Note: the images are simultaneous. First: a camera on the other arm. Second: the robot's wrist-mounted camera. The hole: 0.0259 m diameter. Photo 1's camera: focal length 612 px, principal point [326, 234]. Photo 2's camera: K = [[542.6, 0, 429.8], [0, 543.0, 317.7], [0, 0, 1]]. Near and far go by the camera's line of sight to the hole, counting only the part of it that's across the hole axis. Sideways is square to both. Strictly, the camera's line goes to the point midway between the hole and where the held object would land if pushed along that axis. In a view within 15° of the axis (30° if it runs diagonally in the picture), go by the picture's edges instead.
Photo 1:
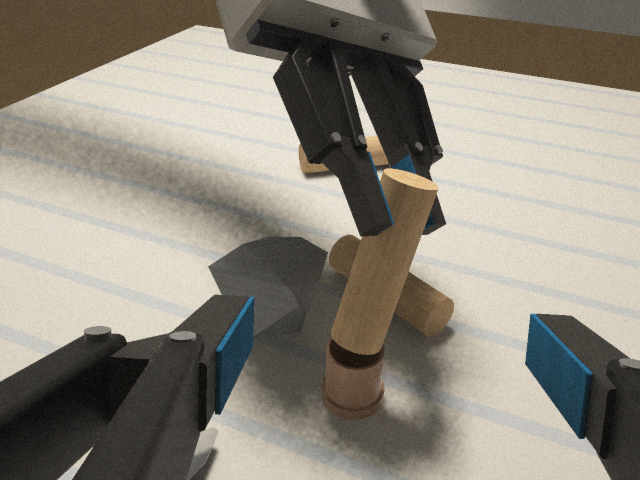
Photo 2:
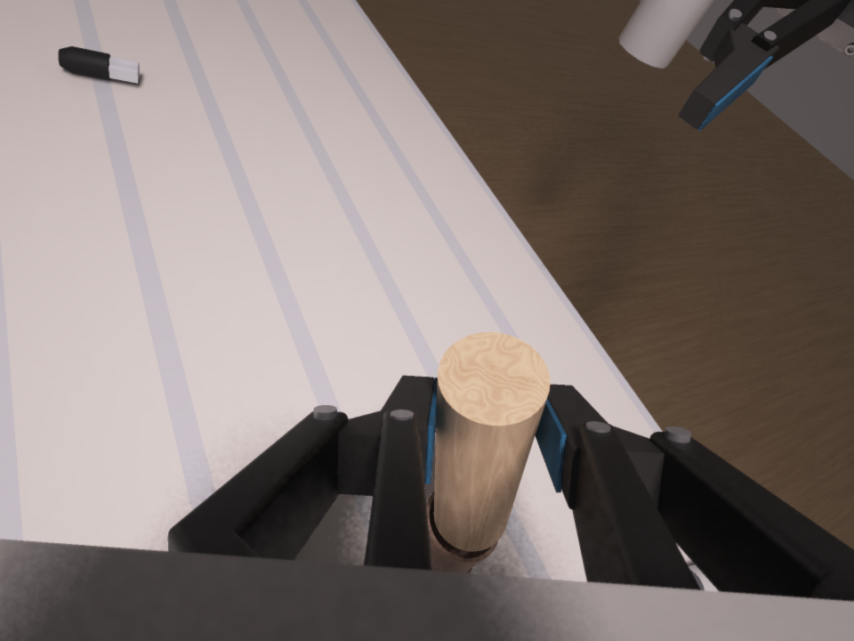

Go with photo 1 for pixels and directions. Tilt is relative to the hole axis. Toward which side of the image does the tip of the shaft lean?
Left
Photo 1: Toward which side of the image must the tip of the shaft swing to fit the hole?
Right
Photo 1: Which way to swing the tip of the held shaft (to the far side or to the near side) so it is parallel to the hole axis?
Far side
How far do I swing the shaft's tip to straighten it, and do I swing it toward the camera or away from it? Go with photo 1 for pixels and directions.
14°, away from the camera
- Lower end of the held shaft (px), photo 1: [356, 339]
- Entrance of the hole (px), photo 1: [355, 348]
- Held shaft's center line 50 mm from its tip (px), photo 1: [387, 248]
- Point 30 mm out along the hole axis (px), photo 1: [358, 301]
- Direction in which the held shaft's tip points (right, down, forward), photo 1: [-0.27, 0.90, 0.34]
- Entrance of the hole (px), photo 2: [463, 519]
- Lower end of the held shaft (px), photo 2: [470, 513]
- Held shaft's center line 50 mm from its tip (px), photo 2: [481, 445]
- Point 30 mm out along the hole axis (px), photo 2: [500, 486]
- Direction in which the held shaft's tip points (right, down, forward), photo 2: [-0.01, 0.65, 0.76]
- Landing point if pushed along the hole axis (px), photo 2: [463, 519]
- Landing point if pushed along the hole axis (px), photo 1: [355, 348]
